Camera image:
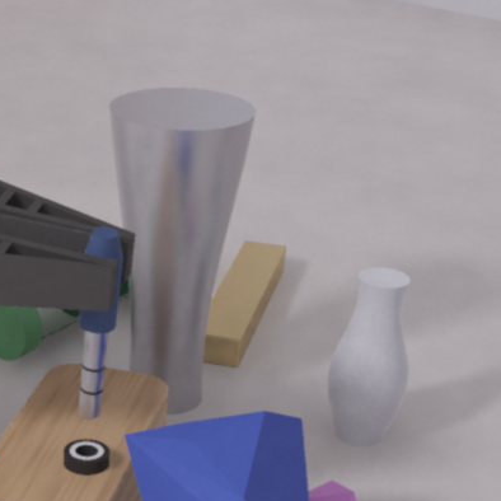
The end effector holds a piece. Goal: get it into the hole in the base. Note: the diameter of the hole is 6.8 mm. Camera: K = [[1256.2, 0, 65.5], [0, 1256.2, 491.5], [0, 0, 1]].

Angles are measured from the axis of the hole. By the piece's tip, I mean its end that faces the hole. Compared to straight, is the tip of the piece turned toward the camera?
No

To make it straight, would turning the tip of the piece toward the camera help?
Yes
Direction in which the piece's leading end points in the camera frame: [-0.06, 0.77, 0.63]
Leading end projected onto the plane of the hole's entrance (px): (88, 449)

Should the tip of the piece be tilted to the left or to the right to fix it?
The tip should be tilted to the right.

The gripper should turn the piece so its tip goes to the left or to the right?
So the tip goes to the right.
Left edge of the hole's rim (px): (74, 450)
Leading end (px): (89, 415)
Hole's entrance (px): (86, 450)
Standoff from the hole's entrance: 11.5 mm
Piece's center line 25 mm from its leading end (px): (96, 339)
